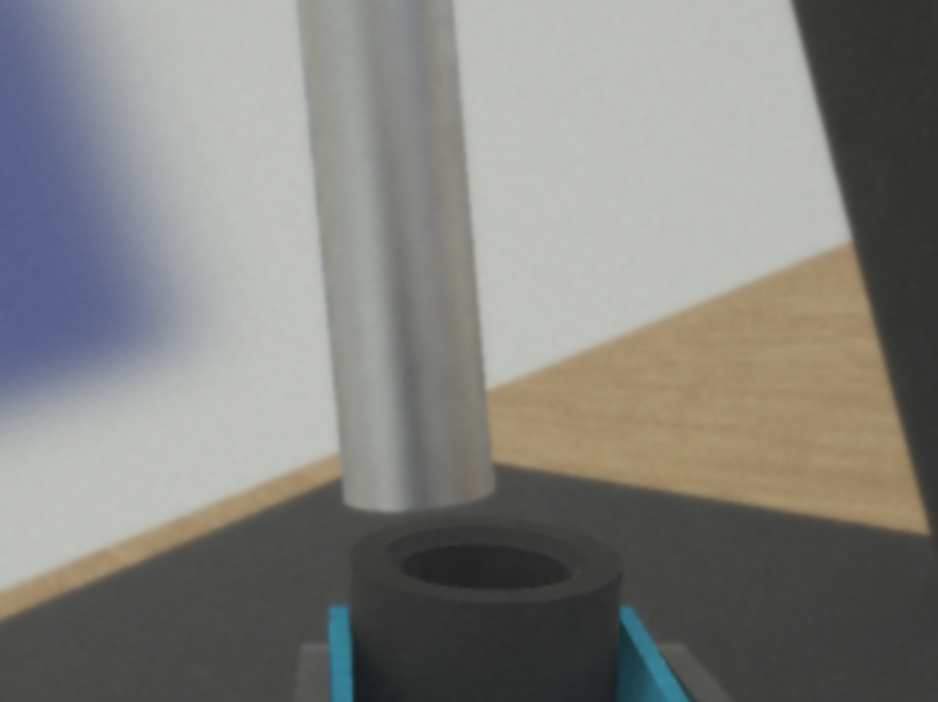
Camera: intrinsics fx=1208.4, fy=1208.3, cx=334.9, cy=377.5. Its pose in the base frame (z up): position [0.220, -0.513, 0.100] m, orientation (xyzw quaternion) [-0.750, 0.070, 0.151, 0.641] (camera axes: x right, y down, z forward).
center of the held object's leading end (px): (419, 493)
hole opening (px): (484, 555)
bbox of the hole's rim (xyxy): [399, 530, 570, 584]
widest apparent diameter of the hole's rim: 172 px
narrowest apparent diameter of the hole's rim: 53 px
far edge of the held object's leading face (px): (422, 478)
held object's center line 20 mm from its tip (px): (393, 212)
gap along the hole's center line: 6.9 mm
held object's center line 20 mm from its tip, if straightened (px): (422, 211)
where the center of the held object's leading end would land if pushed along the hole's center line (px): (418, 585)
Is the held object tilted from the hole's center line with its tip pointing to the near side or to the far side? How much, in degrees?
3 degrees to the near side
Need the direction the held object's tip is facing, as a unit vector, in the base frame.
[-0.22, -0.05, -0.97]
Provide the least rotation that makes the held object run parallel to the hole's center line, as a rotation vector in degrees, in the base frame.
[3, 6, -1]
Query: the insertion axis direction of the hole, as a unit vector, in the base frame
[-0.32, 0.00, -0.95]
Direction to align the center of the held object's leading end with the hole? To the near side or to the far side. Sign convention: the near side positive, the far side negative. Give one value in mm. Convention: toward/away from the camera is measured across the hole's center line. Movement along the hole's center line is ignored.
-7.3
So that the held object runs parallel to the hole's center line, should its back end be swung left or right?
right
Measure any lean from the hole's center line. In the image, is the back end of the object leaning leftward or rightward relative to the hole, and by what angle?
Leftward, 6°
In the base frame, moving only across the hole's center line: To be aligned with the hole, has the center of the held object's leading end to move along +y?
yes
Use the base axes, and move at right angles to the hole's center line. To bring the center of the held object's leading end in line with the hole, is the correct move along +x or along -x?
+x
